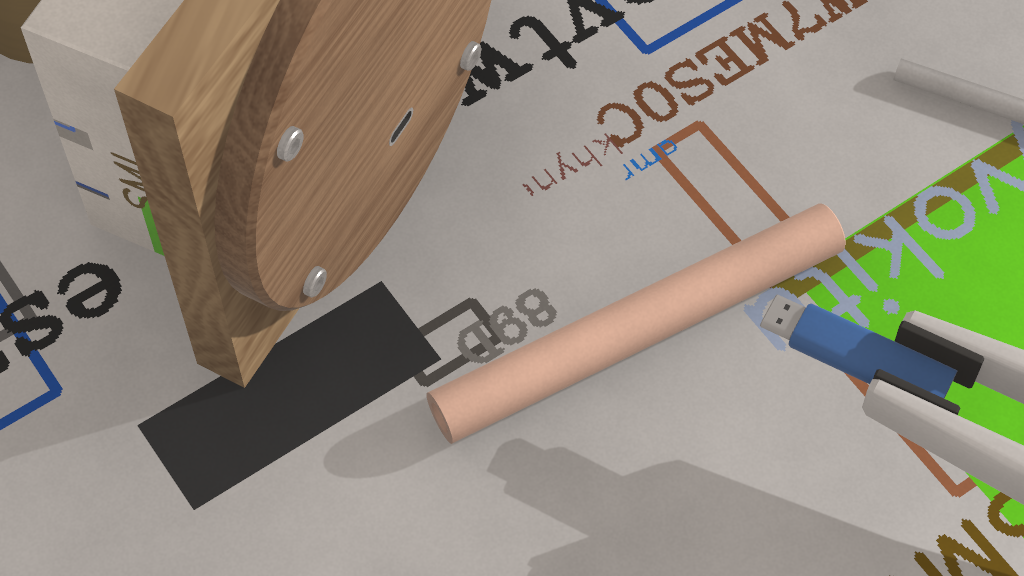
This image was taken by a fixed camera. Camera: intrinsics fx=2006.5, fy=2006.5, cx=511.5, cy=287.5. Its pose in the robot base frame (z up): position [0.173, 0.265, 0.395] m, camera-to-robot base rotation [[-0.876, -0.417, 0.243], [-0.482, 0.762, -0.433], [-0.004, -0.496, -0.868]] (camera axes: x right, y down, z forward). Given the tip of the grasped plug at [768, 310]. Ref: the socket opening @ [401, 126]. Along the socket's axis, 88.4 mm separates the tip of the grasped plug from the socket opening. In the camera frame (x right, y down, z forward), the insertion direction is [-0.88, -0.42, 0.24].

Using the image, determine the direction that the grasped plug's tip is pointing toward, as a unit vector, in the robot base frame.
[1.00, 0.00, 0.00]
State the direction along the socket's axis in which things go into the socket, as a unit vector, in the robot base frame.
[1.00, 0.00, 0.00]
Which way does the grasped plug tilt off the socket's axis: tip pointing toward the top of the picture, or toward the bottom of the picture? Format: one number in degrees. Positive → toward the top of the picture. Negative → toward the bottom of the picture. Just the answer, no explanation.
0
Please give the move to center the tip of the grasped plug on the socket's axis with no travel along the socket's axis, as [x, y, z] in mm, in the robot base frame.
[0.0, 0.4, 6.3]
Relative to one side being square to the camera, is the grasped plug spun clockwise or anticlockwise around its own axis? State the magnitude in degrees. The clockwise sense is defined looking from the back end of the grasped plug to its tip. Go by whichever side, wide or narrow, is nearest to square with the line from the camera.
27° clockwise
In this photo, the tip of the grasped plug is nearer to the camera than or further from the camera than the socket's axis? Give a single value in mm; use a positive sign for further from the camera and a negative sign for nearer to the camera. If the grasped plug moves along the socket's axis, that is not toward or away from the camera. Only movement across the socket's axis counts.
5.7
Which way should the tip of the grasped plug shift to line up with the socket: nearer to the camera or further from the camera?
nearer
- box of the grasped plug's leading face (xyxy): [759, 293, 776, 326]
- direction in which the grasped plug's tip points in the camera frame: [-0.88, -0.42, 0.24]
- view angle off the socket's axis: 71°
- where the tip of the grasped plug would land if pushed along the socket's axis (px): [403, 141]
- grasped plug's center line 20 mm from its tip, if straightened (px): [855, 350]
